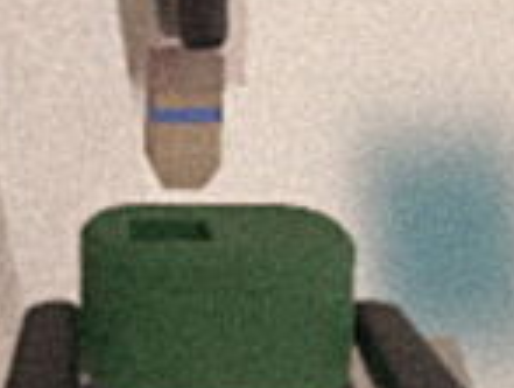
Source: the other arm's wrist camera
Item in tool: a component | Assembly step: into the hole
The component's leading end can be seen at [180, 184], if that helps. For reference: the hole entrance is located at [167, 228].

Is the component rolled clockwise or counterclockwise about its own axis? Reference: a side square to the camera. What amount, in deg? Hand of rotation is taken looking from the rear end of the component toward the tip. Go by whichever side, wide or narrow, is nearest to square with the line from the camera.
16 deg counterclockwise
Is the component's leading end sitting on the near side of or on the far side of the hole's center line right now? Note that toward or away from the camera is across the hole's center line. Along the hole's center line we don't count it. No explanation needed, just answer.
far side
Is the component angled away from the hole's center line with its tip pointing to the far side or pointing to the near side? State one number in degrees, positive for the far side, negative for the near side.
4
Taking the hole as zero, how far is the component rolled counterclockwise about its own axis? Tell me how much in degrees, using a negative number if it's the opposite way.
7
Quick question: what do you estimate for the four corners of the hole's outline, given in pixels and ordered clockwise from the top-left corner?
[126, 217], [202, 217], [212, 239], [131, 239]
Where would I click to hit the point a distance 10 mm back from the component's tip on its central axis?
[183, 101]
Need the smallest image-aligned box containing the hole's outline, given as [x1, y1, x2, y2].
[126, 217, 212, 239]
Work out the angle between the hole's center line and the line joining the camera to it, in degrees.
69
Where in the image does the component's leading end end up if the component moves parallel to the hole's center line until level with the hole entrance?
[179, 217]
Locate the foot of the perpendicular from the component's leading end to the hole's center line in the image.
[168, 194]
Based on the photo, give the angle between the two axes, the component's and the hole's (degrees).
4
